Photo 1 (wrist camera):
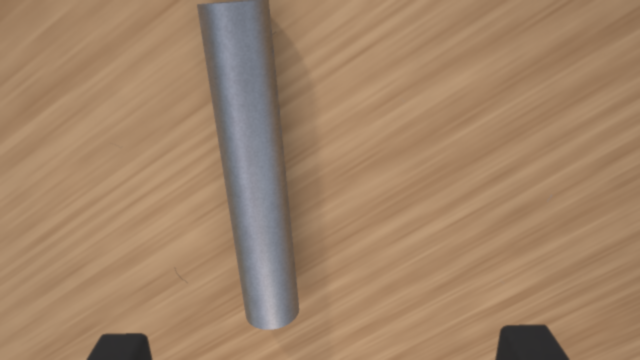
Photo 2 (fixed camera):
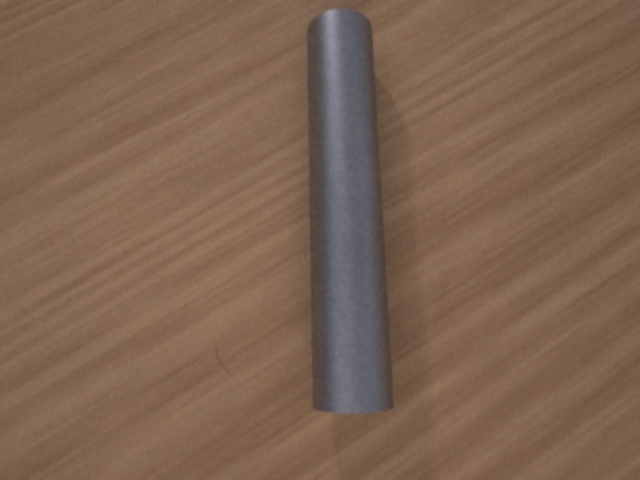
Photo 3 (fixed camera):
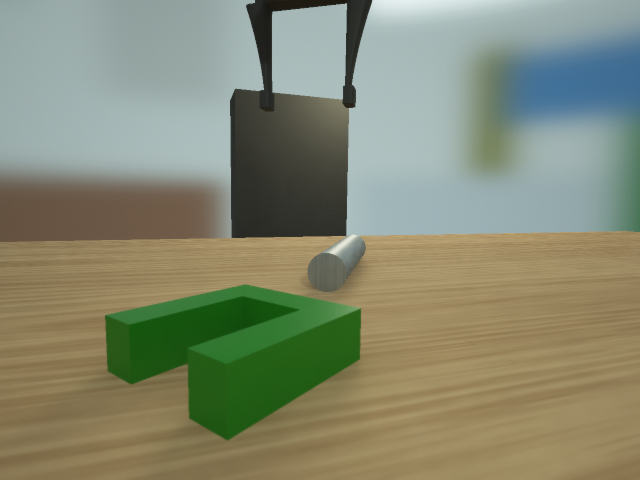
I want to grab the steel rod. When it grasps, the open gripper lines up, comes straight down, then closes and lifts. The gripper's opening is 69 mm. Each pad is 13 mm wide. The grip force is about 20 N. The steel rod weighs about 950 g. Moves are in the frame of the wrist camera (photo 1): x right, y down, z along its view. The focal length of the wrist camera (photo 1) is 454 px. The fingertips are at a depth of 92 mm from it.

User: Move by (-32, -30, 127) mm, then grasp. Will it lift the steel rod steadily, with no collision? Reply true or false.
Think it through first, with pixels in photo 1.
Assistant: Open fingertips: (184, 193) and (328, 190)
Their height above the table: 26 mm
Way in: clear.
The fingers overlap it by 5 mm from their tips.
They meet a corner or a slope.
That's too steep for friction to hold.
Answer: false
